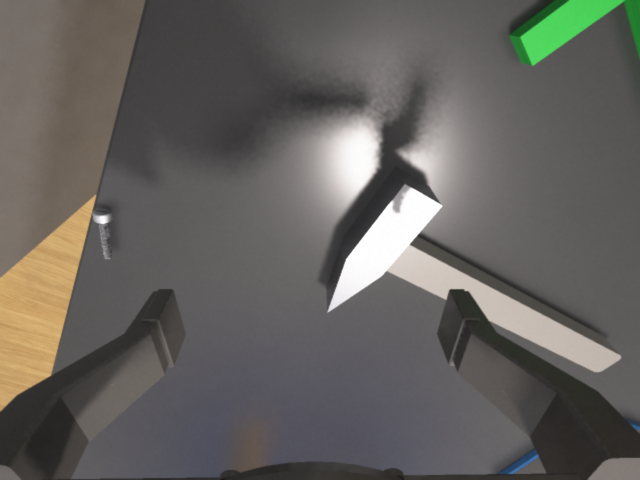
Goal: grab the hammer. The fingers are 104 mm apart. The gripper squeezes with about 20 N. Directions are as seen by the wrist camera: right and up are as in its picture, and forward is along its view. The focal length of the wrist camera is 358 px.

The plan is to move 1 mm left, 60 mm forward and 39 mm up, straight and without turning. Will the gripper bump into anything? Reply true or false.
true

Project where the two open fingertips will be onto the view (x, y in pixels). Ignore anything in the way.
(219, 221) and (404, 222)
